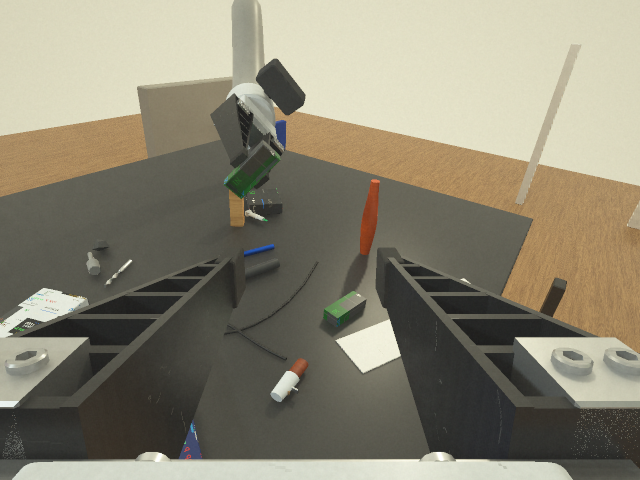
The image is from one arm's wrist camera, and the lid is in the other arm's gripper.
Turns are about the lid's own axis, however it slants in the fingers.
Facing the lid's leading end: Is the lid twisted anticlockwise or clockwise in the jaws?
Anticlockwise

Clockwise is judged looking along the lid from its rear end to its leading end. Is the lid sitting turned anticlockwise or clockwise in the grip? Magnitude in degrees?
Clockwise, 4.7 degrees

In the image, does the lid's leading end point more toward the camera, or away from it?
Toward

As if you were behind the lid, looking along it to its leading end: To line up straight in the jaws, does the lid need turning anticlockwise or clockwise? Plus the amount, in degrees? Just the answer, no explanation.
Anticlockwise, 4.7 degrees

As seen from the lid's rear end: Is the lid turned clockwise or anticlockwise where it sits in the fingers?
Clockwise
